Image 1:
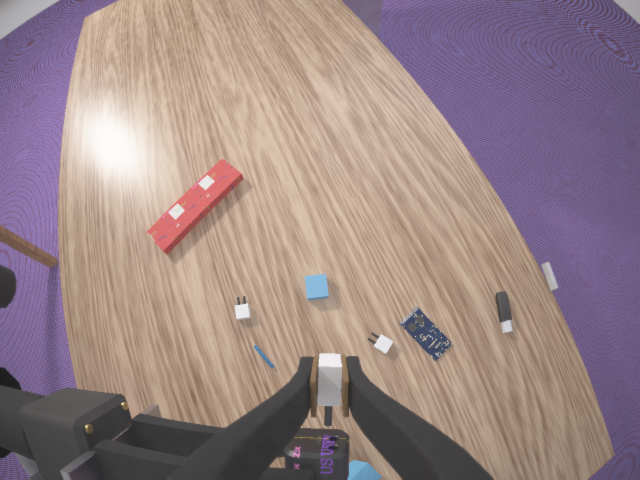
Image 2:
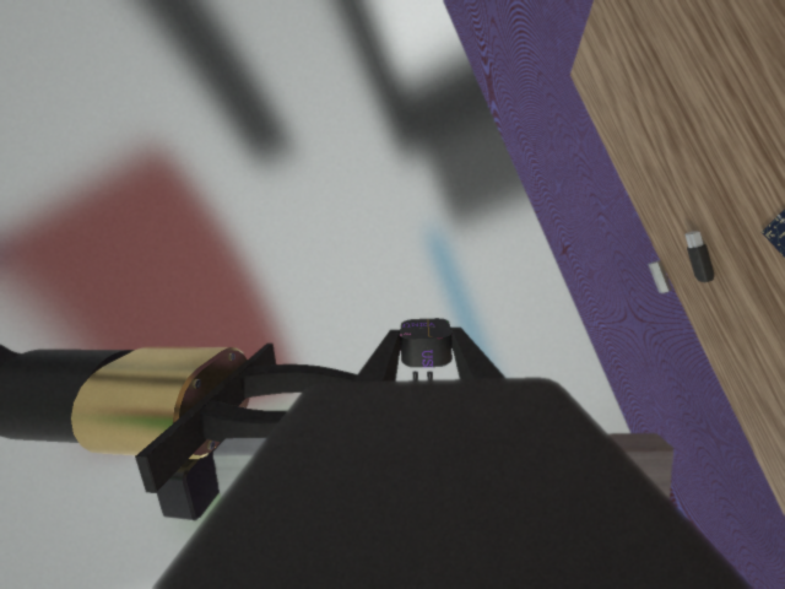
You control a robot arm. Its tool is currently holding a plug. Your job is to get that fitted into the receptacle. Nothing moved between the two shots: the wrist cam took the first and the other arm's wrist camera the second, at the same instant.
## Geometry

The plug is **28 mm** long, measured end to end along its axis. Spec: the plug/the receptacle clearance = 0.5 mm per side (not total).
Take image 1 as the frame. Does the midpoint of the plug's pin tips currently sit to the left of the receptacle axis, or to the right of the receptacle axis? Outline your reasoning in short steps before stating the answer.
Tip at [328, 420], receptacle at [333, 442]
Gap along the axis ≈ 11.8 mm
Pushed straight in, it lands at [328, 443]
Its miss has a component of 5.5 px left
Scale that way ≈ 2.3 px/mm
Offset = 5.5 / 2.3 = 2.4 mm
So: Left
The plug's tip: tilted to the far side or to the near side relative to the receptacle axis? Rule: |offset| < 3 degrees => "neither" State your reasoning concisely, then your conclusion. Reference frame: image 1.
If it were straight, the plug would be seen about 62° from end-on
It's seen about 62° from end-on
Its back end leans 62 - 62 = 0°
So: neither
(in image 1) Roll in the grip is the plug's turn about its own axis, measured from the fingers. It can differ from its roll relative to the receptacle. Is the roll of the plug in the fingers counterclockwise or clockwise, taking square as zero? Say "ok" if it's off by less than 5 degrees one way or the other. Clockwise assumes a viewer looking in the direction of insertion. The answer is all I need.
ok
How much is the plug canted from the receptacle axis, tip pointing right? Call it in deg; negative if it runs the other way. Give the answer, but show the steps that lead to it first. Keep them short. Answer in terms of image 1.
Tip at [328, 420]
20 mm back along its center line: [329, 378]
If it were straight, that would be at [327, 378]
The difference has a component of 1.8 px right
At about 2.45 px/mm, that's 1.8 / 2.45 = 0.7 mm
Its back end leans asin(0.7 / 20) = 2° that way, so its tip points left
So: -2
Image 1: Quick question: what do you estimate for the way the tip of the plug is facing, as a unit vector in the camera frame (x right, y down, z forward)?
[-0.03, 1.00, -0.03]
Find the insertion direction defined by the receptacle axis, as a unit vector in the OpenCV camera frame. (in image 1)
[0.01, 1.00, -0.04]
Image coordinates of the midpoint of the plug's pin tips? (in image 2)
[422, 372]
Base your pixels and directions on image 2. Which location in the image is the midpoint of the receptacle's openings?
[422, 350]
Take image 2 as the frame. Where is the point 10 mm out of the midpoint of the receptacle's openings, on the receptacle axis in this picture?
[423, 367]
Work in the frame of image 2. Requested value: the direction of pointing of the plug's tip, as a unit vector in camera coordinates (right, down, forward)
[-0.07, -0.95, -0.31]
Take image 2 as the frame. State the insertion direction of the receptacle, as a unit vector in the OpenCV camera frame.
[-0.07, -0.96, -0.28]
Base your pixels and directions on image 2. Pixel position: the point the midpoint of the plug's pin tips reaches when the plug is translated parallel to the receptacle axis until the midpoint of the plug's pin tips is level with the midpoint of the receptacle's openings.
[421, 352]
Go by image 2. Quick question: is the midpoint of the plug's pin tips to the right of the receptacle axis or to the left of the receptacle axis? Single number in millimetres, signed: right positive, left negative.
-0.8
